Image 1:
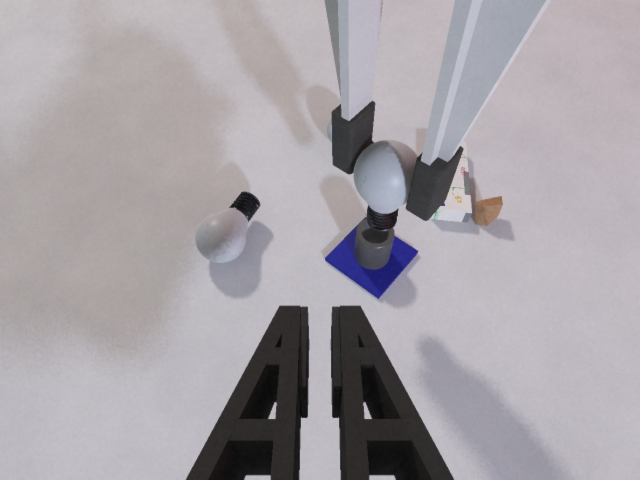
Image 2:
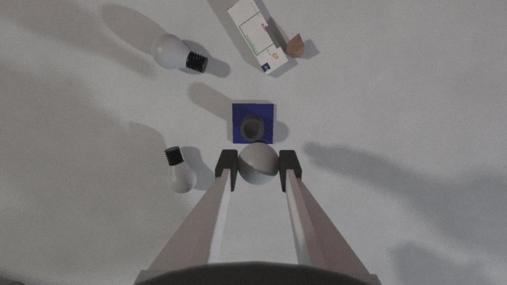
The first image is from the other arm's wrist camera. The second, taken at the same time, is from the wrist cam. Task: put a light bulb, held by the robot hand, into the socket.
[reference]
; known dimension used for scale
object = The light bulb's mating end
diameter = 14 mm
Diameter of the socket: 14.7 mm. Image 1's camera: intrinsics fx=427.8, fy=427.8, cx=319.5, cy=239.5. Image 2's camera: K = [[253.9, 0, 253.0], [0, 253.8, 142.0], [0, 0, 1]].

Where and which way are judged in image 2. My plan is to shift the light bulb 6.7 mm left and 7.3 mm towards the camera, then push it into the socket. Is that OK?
Yes. It's already straight, so go ahead.
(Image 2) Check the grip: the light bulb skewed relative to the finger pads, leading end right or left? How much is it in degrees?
Right, 1°
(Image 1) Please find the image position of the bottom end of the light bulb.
x=381, y=220
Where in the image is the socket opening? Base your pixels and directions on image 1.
x=375, y=231
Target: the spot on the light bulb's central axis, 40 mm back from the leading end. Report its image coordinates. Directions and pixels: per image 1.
x=389, y=157
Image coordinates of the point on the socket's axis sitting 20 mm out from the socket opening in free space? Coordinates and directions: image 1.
x=379, y=207
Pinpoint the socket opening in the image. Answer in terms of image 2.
x=252, y=130
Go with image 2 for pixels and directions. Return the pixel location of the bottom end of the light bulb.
x=259, y=148
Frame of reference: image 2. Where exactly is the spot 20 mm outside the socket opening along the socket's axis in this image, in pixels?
x=251, y=136
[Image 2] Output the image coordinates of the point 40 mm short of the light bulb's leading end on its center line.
x=257, y=169
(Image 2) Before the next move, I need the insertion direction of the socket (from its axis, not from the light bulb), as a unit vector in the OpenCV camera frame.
[0.03, -0.29, 0.96]
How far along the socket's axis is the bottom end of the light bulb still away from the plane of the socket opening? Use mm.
23.6 mm
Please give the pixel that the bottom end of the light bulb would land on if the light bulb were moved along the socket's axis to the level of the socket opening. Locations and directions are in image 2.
x=259, y=139
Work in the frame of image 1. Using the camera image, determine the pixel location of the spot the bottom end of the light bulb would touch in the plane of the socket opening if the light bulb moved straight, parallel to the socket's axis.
x=376, y=247
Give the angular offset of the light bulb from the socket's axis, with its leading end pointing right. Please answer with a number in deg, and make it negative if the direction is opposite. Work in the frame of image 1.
1
